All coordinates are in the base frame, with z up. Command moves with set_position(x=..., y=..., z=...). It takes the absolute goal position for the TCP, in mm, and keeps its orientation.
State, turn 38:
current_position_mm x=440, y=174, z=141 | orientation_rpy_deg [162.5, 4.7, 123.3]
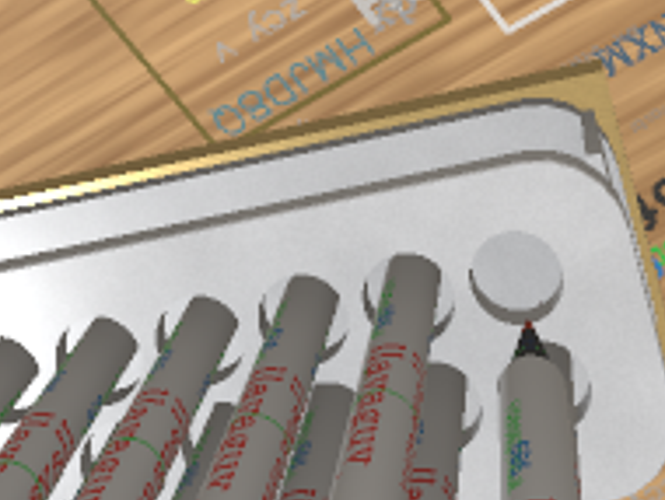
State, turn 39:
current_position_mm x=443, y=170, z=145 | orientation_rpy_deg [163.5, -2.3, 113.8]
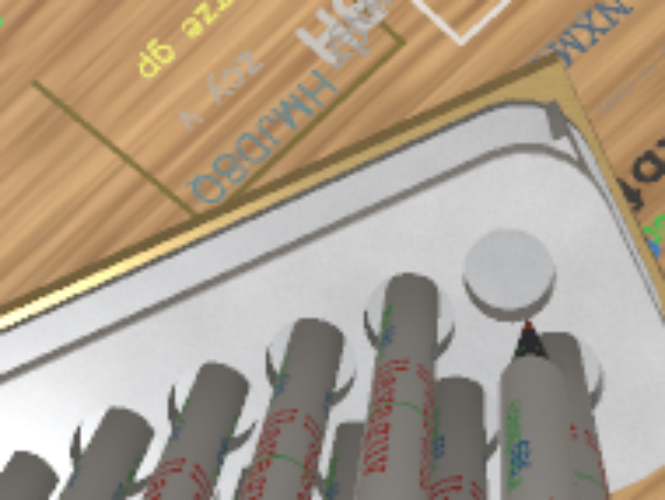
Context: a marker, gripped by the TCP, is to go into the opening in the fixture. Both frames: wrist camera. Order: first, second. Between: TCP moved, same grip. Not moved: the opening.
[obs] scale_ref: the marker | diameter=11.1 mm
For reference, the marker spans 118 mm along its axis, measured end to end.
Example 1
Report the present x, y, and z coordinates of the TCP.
x=443, y=170, z=145
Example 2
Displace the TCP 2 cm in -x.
set_position(x=423, y=170, z=145)
